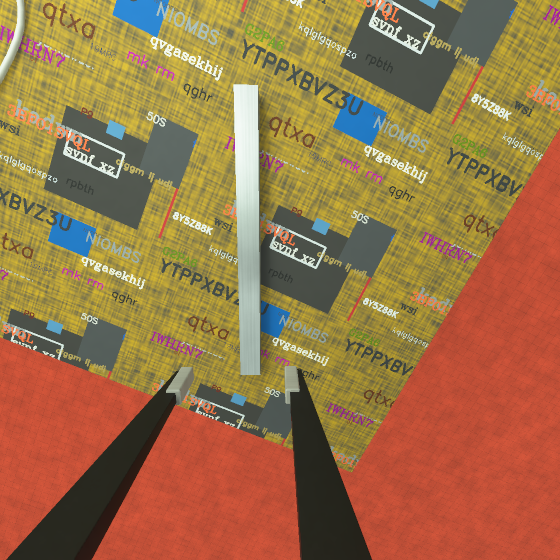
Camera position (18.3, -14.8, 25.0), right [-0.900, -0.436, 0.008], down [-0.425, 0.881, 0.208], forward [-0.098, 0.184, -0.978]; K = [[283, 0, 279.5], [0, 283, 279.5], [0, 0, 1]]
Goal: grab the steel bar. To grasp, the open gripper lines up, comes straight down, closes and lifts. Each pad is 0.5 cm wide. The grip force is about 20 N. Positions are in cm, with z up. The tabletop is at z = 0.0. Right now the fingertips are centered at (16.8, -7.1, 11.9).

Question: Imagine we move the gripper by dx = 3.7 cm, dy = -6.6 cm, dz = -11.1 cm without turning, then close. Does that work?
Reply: Yes.

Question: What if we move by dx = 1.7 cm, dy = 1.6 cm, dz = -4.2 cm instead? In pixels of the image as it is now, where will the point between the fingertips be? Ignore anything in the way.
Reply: (214, 349)

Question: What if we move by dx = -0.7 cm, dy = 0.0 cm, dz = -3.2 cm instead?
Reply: (256, 350)

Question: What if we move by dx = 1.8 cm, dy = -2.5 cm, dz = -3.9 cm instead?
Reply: (236, 295)

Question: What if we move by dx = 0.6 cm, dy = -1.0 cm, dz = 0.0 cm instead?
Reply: (236, 352)

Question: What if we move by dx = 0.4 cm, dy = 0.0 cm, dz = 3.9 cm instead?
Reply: (216, 424)

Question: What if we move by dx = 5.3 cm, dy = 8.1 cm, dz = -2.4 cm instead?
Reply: (114, 424)

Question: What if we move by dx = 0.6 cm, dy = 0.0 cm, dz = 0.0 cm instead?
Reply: (229, 368)
